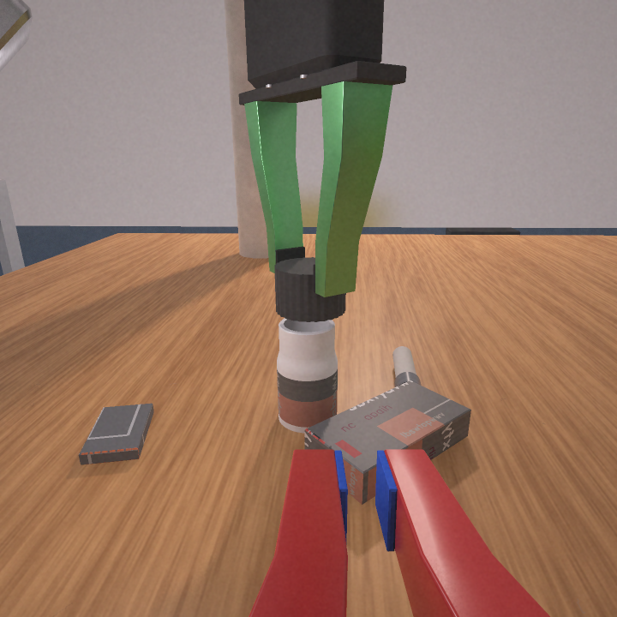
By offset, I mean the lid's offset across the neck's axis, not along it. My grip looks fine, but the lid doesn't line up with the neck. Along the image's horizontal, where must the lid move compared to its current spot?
To the left of it.
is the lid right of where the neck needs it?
yes
